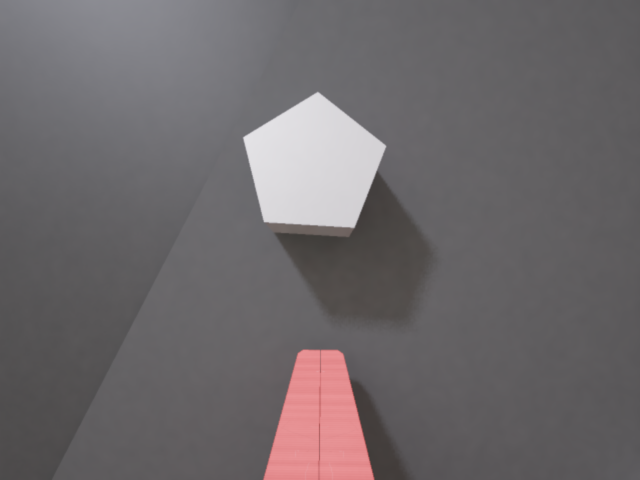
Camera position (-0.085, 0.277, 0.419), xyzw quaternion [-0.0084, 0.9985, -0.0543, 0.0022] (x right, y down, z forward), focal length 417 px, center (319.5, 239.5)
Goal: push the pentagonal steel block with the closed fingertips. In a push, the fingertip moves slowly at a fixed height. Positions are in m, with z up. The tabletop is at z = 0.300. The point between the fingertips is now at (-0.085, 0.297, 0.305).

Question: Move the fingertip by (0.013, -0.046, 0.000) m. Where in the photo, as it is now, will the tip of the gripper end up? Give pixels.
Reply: (277, 190)

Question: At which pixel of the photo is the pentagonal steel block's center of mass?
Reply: (313, 174)

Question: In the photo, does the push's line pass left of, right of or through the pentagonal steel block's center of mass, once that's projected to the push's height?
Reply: Left of it

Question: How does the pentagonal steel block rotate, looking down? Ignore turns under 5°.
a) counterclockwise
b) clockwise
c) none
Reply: b
